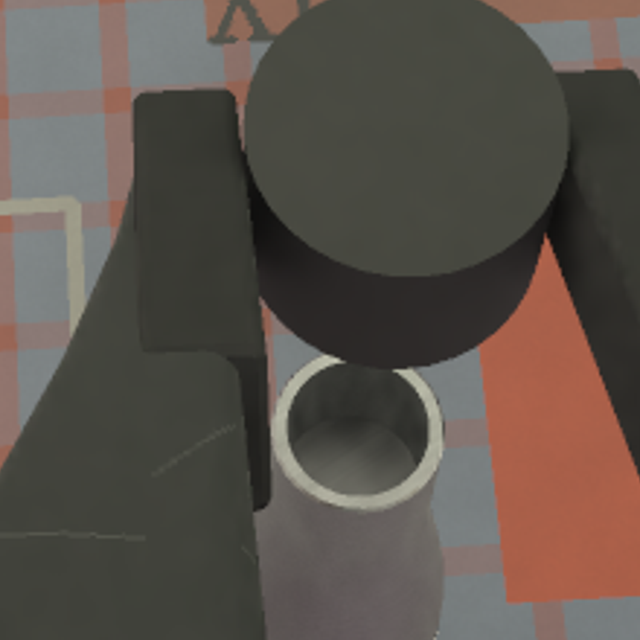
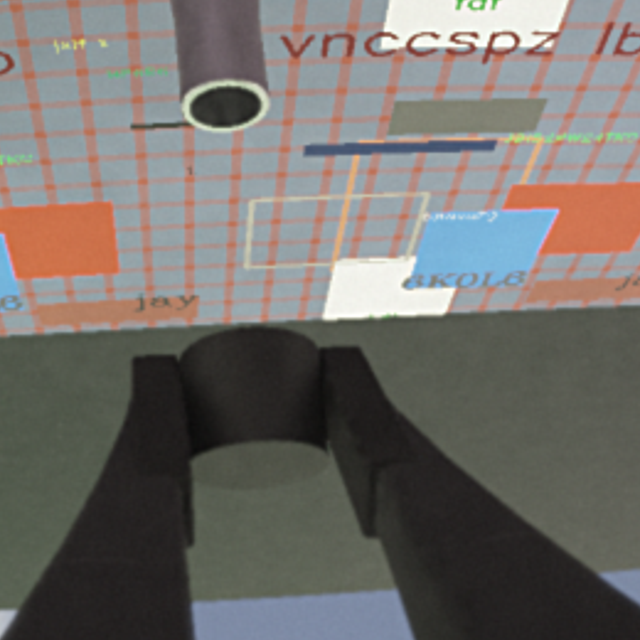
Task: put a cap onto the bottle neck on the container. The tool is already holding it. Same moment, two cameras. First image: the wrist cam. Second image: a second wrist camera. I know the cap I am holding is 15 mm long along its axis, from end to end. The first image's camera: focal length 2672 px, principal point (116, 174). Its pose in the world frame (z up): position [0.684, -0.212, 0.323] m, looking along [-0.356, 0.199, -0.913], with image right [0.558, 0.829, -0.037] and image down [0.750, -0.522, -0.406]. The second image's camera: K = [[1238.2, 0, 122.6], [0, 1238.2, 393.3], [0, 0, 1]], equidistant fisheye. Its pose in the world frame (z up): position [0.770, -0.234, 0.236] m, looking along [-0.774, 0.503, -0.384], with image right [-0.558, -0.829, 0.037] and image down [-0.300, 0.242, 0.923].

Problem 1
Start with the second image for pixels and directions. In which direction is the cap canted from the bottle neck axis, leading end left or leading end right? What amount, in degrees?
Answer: 0 degrees
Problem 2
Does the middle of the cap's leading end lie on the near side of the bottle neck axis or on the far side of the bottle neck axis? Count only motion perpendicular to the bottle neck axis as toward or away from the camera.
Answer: Near side
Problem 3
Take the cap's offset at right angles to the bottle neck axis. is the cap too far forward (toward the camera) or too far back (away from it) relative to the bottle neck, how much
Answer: too far forward, 0.8 mm
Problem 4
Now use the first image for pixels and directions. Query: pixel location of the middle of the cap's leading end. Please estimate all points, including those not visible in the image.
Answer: (390, 230)
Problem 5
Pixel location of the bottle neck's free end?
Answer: (358, 427)
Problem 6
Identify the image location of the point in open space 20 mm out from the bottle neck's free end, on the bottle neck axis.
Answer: (371, 335)
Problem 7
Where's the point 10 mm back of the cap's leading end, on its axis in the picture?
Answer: (399, 165)
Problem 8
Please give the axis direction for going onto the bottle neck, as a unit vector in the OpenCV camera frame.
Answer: [0.04, 0.41, 0.91]
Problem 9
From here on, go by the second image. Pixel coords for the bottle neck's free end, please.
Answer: (225, 107)
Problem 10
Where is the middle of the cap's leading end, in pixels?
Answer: (248, 356)
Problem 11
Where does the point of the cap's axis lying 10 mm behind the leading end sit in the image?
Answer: (254, 426)
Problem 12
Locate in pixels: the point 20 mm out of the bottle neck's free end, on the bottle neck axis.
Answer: (236, 223)
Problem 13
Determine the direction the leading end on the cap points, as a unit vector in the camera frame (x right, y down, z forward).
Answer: [-0.04, -0.92, 0.38]
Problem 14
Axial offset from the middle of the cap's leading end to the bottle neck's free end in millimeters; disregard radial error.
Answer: 40.8 mm
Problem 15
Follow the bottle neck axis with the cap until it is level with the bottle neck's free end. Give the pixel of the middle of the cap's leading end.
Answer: (225, 104)
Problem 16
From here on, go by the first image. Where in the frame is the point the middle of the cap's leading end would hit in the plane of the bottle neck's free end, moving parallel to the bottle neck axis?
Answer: (359, 438)
